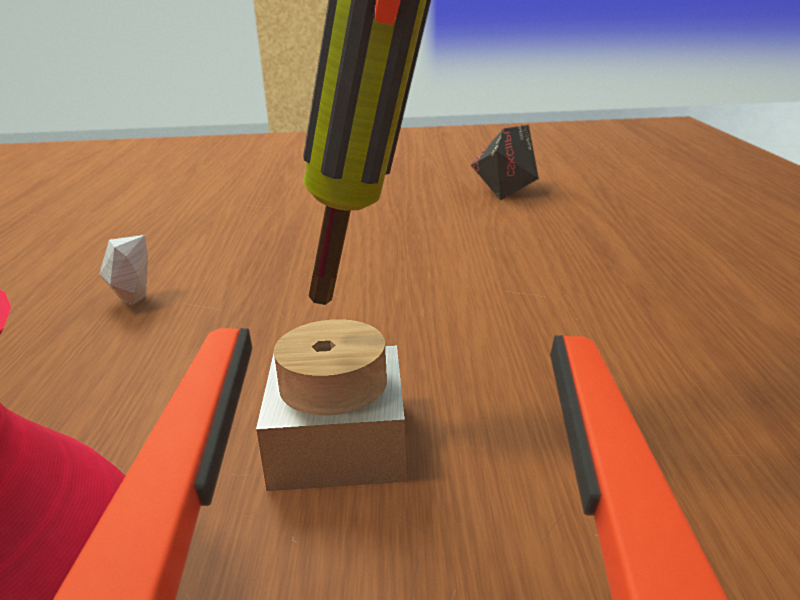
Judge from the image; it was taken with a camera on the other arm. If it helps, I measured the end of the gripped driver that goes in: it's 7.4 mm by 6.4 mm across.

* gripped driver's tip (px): [319, 299]
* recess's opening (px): [323, 346]
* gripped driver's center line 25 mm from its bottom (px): [334, 228]
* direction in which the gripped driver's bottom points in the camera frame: [-0.23, 0.83, 0.51]
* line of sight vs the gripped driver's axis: 57°
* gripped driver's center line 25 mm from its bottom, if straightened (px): [312, 223]
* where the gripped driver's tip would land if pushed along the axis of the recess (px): [324, 341]
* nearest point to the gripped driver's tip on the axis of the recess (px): [319, 303]

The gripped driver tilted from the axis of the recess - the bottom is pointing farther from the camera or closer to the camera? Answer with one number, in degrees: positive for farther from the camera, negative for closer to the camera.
8

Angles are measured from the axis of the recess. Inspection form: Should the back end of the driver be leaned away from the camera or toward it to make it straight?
The back end should be leaned 8° away from the camera.

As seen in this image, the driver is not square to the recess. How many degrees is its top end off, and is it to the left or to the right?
14 degrees, to the right

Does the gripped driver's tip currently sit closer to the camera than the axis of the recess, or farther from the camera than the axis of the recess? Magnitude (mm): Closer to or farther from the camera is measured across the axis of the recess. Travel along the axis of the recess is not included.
3 mm farther

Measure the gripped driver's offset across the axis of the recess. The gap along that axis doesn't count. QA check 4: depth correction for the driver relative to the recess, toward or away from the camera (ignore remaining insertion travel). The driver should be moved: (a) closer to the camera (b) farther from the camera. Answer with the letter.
a
